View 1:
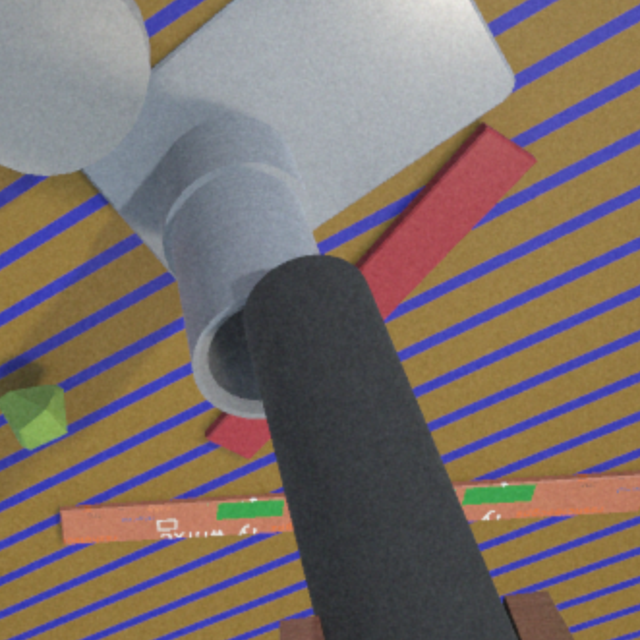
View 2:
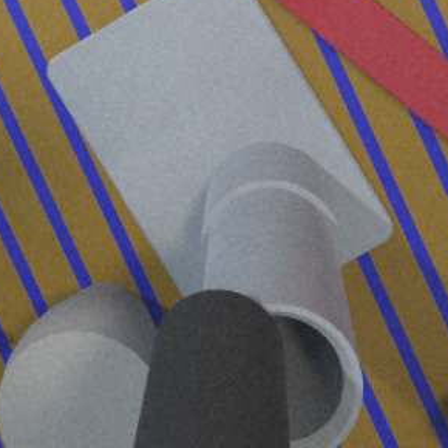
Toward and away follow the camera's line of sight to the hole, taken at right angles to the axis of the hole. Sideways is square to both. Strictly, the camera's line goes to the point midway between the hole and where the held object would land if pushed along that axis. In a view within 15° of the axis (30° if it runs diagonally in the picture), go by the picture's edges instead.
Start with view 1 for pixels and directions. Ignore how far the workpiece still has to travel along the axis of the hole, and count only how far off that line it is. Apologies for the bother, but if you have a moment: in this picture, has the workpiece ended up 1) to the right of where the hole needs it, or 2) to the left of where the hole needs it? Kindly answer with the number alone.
1
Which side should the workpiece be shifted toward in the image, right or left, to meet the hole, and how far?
Left, 9.1 mm
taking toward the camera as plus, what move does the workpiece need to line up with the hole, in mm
-9.0 mm
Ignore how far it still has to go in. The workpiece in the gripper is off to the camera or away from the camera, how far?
To the camera, 9.0 mm.
